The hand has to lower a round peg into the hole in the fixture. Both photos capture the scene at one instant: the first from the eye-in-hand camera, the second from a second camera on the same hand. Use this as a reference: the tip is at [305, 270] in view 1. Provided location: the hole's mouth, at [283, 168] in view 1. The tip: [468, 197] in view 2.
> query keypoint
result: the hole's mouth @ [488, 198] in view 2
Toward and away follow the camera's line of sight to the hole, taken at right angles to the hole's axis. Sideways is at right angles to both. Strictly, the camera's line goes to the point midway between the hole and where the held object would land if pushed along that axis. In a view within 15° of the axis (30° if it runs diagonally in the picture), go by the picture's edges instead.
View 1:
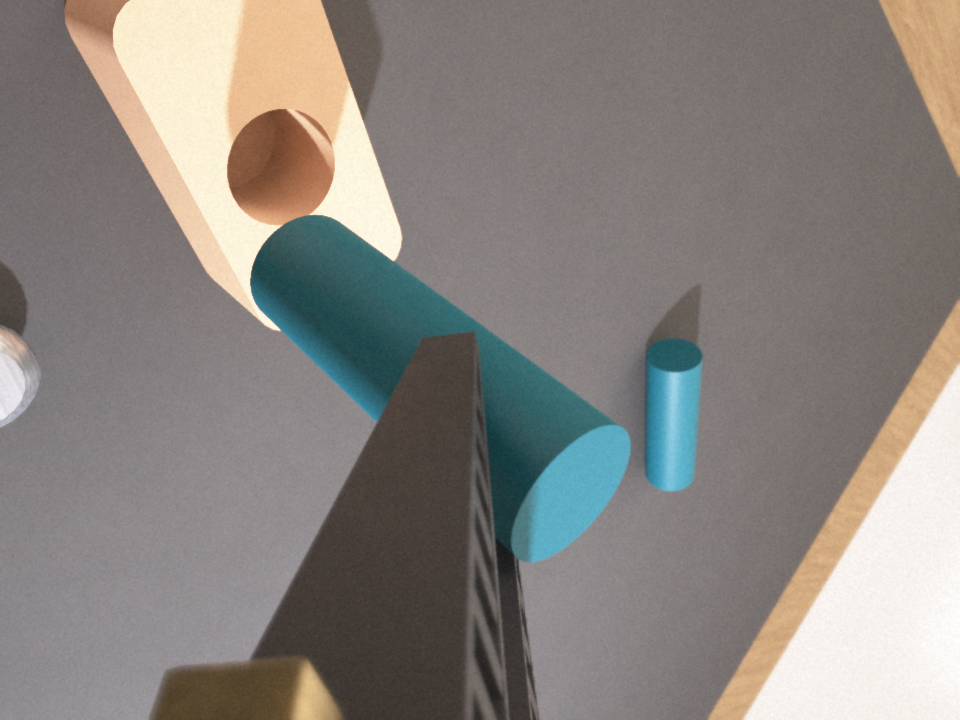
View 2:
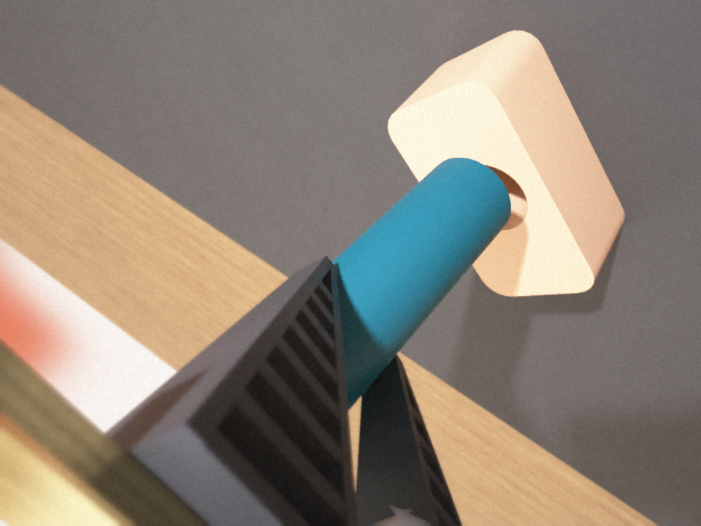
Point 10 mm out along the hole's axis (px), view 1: [302, 179]
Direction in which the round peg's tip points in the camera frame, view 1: [-0.64, -0.49, 0.59]
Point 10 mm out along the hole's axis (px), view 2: [476, 215]
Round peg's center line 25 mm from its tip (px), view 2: [427, 241]
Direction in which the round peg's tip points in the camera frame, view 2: [0.61, -0.57, 0.55]
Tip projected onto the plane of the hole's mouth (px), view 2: [498, 158]
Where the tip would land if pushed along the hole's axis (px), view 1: [263, 240]
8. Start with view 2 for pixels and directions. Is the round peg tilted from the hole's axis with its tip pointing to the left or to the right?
Right
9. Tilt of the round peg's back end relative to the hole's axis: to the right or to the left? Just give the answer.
Left
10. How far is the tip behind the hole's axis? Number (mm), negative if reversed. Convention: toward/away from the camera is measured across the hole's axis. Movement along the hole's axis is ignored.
-18.4
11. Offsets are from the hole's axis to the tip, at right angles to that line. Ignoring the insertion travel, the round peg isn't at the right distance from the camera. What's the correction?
Move it farther from the camera.
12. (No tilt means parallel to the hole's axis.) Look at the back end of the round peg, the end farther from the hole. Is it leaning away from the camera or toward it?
Toward it
